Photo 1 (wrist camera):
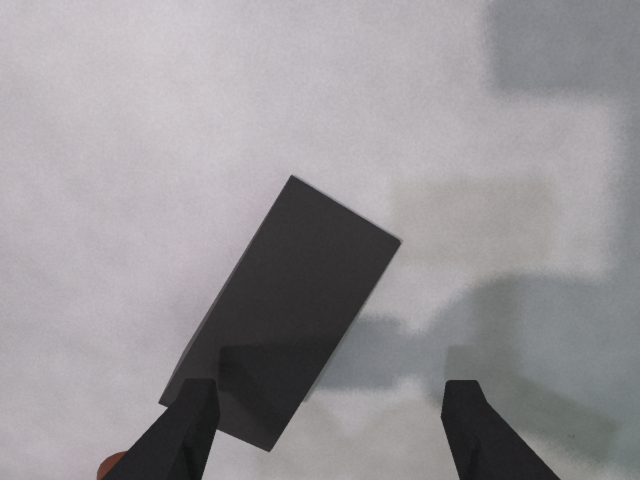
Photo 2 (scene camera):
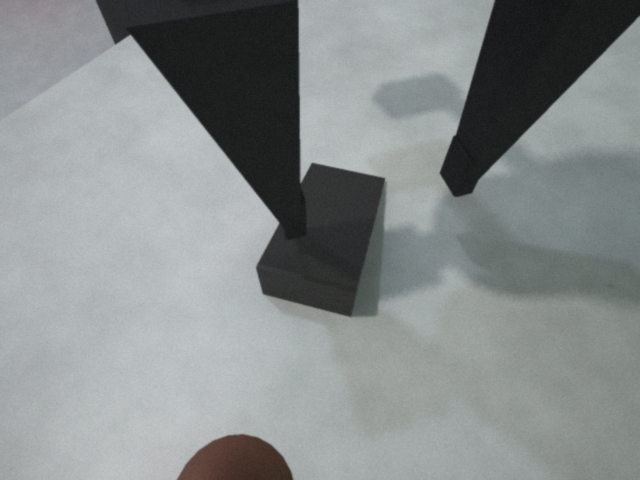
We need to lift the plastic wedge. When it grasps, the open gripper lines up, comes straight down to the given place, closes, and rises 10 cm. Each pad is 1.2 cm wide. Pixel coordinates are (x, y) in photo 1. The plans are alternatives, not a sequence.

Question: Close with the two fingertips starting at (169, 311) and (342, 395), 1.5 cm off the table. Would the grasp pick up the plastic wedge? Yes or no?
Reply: Yes

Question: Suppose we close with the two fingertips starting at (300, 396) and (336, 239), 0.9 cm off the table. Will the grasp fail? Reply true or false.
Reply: true

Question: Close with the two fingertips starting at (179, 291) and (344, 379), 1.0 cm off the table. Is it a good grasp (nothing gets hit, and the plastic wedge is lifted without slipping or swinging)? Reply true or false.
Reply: true

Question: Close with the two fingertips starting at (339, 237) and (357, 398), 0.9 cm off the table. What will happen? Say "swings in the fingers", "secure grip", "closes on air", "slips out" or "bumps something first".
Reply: slips out

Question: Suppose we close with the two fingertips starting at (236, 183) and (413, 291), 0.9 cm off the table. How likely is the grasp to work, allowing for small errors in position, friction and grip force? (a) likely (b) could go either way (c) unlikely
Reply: c

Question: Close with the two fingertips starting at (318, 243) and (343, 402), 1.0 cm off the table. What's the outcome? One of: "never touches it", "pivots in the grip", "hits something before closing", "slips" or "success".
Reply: slips
